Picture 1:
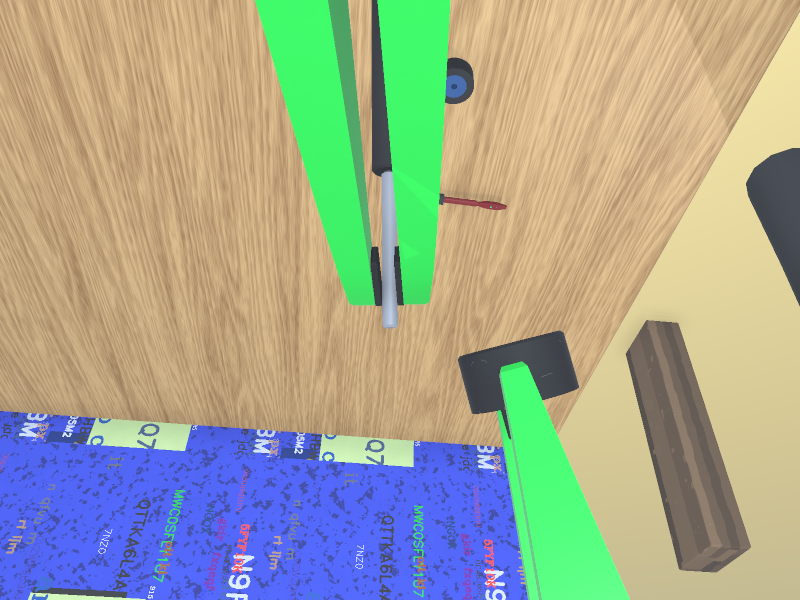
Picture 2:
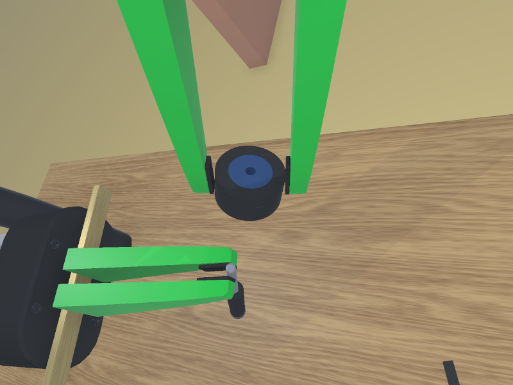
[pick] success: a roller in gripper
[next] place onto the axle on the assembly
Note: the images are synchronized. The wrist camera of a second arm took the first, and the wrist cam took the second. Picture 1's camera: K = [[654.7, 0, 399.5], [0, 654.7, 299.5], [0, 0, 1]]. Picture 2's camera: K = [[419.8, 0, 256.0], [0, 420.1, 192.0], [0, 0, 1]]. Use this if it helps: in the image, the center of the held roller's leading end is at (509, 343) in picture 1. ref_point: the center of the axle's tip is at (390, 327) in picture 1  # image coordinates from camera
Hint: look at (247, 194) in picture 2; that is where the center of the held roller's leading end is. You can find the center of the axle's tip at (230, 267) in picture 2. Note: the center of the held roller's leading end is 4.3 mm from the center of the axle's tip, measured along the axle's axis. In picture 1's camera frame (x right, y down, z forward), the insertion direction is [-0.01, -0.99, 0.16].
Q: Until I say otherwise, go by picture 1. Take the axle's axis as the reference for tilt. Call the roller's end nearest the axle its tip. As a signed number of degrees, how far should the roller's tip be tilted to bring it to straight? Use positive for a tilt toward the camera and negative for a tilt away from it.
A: -4°
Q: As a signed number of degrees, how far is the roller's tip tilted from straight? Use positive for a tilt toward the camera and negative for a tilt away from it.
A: +4°
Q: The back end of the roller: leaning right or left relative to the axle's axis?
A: Right
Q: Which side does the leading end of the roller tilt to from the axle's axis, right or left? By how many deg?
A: Left, 14°
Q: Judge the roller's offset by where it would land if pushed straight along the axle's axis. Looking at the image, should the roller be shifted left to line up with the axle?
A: Yes
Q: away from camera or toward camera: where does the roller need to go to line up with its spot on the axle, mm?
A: toward camera, 5.6 mm
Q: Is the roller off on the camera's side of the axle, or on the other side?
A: the other side
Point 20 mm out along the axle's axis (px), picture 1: (390, 401)
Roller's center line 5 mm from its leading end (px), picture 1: (514, 361)
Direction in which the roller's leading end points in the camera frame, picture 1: [-0.25, -0.96, 0.12]
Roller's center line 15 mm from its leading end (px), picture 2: (250, 172)
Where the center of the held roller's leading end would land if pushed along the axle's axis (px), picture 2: (247, 198)
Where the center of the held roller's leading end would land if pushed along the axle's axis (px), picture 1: (508, 328)
